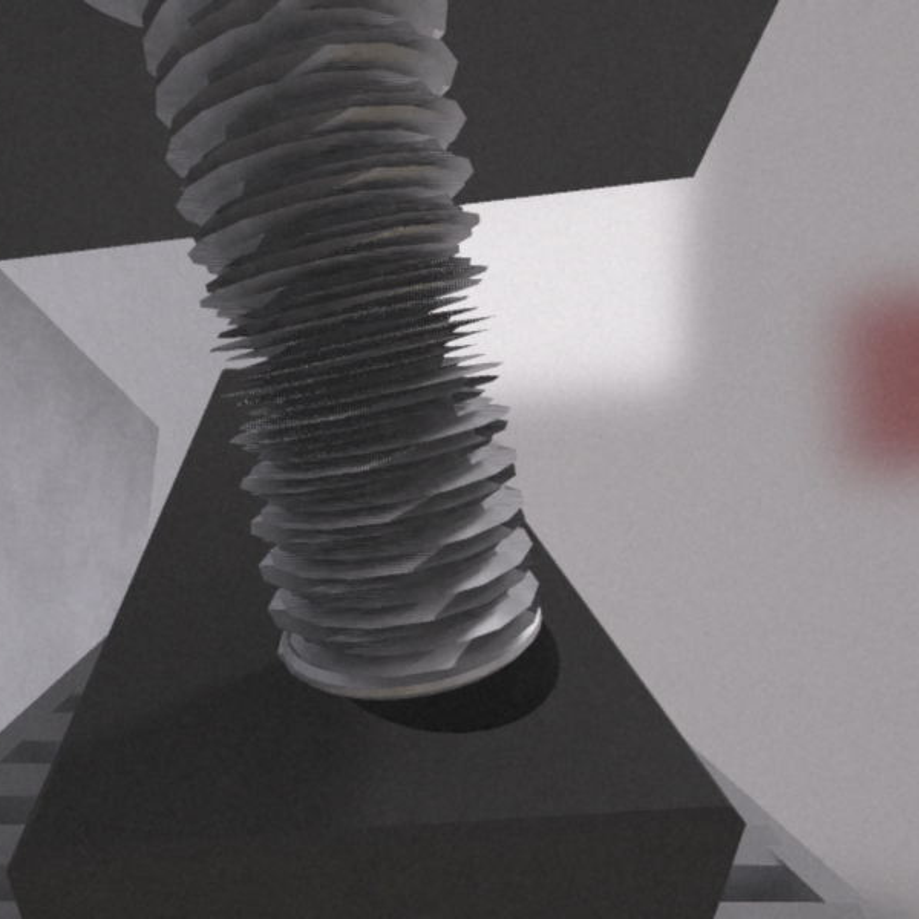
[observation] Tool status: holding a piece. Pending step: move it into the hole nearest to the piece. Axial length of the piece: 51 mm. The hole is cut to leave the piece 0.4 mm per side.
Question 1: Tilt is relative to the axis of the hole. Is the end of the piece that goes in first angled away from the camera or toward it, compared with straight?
toward

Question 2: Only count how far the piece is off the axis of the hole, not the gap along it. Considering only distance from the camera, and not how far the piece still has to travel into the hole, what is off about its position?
It is too close to the camera

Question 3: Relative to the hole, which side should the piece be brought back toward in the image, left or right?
Right

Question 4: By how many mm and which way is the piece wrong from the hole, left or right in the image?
1.6 mm left

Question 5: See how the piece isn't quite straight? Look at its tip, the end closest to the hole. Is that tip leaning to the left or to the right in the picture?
Right
